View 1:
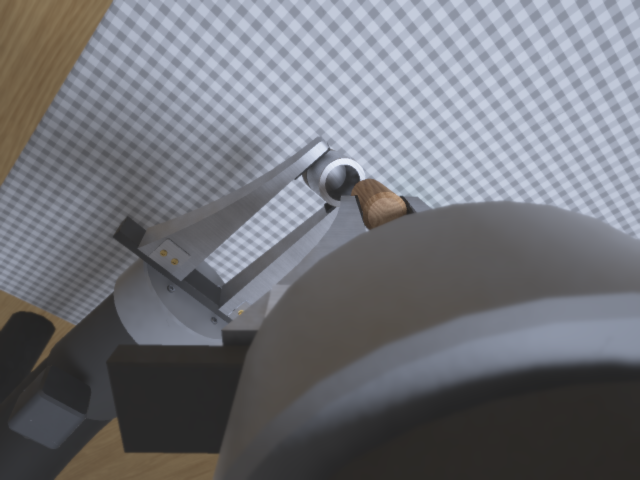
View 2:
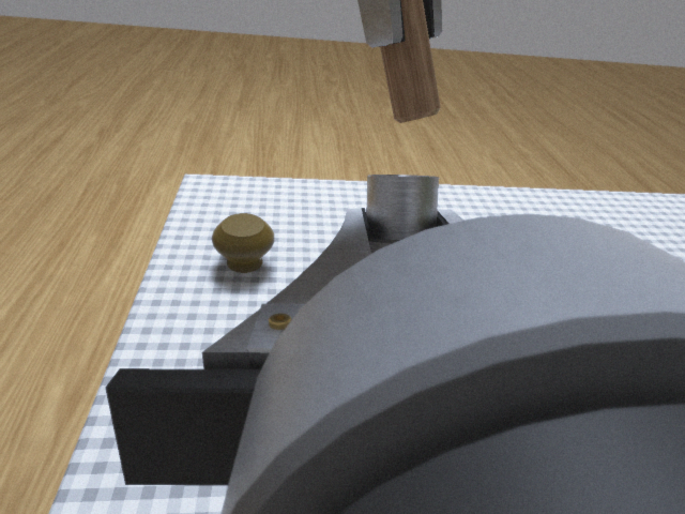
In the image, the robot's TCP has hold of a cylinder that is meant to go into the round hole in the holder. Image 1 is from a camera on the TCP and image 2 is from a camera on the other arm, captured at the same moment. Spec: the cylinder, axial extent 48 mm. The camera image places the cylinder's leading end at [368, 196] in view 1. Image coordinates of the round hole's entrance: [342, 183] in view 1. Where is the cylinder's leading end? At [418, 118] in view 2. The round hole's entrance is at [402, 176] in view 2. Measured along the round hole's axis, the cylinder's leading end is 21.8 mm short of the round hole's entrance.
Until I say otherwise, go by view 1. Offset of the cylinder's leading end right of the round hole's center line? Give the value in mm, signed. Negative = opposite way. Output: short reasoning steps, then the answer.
Tip at [368, 196], round hole at [342, 183]
Gap along the axis ≈ 21.8 mm
Pushed straight in, it lands at [352, 186]
Its miss has a component of 9.5 px right
Scale that way ≈ 1.74 px/mm
Offset = 9.5 / 1.74 = 5.5 mm
Answer: 5.5
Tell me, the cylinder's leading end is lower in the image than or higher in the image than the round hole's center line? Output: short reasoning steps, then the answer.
Tip at [368, 196], round hole at [342, 183]
Gap along the axis ≈ 21.8 mm
Pushed straight in, it lands at [352, 186]
Its miss has a component of 3.7 px down in the image
Scale that way ≈ 1.81 px/mm
Offset = 3.7 / 1.81 = 2.0 mm
Answer: Lower
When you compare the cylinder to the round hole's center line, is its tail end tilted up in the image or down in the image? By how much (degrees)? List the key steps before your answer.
Tip at [368, 196]
30 mm back along its center line: [378, 206]
If it were straight, that would be at [395, 213]
The difference has a component of 7.2 px up in the image
At about 2.21 px/mm, that's 7.2 / 2.21 = 3.3 mm
Its tail end leans asin(3.3 / 30) = 6° that way, so its tip points down in the image
Answer: Up, 6 degrees
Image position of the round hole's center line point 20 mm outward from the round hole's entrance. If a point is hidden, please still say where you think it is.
[356, 192]
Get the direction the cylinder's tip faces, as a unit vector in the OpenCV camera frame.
[-0.03, -0.25, 0.97]
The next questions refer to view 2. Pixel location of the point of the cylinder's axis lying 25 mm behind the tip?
[405, 50]
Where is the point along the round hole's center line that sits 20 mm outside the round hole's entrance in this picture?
[405, 122]
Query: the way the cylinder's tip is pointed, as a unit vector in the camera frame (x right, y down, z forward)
[0.23, 0.94, 0.26]
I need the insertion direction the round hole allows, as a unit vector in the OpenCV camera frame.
[-0.03, 0.99, 0.14]
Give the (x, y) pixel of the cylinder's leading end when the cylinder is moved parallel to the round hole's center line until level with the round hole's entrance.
[415, 176]
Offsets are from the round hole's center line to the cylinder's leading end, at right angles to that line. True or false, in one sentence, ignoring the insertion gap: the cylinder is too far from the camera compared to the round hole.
True, it is too far from the camera.
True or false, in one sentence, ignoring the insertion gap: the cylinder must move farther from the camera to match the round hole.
False, it must not move farther from the camera.
